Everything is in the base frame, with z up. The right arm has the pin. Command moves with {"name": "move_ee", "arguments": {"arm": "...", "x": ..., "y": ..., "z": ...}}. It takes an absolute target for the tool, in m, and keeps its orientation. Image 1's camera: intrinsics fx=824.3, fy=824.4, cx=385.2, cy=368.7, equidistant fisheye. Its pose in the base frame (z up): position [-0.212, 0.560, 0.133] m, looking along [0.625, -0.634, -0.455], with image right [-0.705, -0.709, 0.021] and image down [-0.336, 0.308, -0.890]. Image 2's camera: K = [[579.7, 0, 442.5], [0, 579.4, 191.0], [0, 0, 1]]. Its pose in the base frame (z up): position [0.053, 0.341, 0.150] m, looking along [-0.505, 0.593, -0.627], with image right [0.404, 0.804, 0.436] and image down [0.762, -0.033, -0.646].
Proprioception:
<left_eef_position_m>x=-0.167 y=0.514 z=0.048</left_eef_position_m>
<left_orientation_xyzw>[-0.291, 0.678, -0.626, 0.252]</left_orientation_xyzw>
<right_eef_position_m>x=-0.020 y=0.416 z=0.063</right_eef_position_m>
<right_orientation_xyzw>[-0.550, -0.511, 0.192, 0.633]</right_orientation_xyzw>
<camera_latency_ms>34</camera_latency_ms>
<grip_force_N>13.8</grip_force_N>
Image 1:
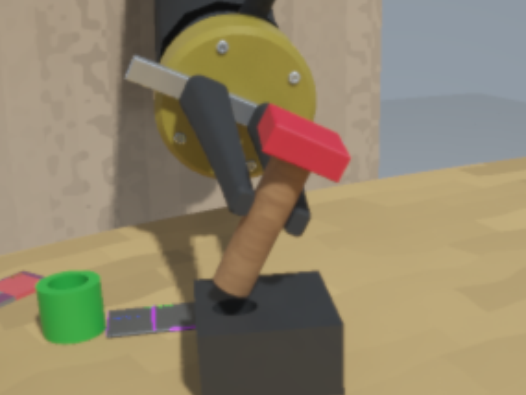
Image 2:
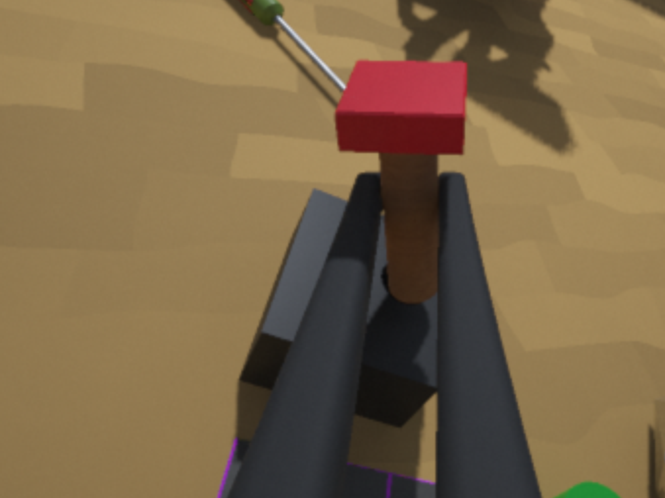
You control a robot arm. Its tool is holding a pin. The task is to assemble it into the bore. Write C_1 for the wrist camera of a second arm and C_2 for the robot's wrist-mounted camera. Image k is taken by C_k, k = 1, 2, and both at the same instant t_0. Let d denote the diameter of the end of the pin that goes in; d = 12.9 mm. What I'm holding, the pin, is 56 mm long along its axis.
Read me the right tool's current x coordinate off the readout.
-0.020
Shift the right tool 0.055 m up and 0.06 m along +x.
{"name": "move_ee", "arguments": {"arm": "right", "x": 0.040, "y": 0.416, "z": 0.118}}
